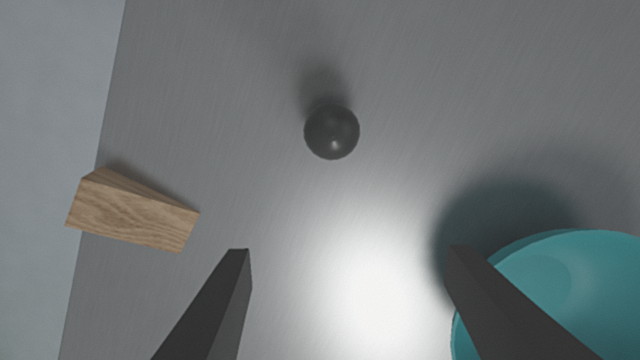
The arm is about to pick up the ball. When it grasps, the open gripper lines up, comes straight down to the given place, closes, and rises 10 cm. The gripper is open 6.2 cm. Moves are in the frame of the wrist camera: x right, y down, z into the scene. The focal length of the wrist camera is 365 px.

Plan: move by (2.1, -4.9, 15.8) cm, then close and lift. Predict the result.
A finger hits the ball on the way in.
